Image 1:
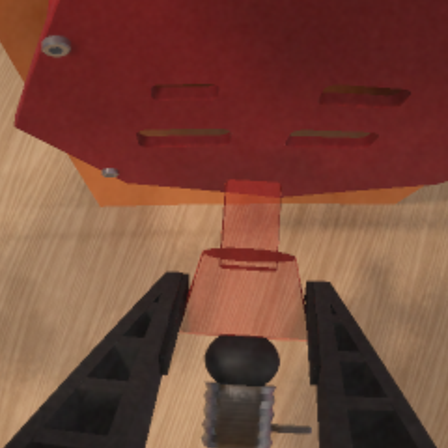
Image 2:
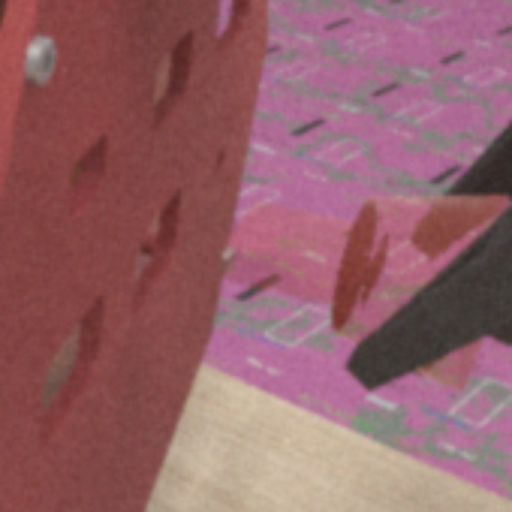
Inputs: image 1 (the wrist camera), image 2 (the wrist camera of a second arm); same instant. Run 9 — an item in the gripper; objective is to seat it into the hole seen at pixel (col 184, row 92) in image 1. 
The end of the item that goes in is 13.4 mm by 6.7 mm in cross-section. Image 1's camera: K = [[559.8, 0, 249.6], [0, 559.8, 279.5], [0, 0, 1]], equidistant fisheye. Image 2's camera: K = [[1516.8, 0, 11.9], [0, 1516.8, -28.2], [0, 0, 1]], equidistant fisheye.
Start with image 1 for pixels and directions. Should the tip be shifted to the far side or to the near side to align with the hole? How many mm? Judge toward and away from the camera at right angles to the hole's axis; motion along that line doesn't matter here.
14 mm to the near side
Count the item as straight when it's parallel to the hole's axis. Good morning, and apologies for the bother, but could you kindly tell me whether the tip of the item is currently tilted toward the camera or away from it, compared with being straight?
Away
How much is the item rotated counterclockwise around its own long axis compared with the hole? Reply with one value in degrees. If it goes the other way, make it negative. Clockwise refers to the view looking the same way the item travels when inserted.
+7
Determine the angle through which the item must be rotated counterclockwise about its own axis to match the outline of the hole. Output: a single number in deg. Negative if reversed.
-7
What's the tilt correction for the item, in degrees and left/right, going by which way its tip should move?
6° left
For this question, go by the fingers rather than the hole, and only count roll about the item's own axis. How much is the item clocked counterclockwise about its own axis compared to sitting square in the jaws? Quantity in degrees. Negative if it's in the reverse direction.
0
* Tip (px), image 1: (253, 184)
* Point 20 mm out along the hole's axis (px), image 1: (185, 176)
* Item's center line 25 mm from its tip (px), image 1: (246, 287)
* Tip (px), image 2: (239, 239)
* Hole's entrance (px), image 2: (88, 177)
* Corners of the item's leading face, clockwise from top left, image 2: (255, 199), (253, 236), (223, 280), (225, 243)
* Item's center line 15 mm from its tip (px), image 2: (338, 261)
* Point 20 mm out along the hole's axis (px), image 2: (232, 205)
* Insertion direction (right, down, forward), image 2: [-0.93, -0.15, 0.34]
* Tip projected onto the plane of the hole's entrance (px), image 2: (118, 215)
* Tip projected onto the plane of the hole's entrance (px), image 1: (251, 114)
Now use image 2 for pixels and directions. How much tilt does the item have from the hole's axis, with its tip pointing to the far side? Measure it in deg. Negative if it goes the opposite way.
+6
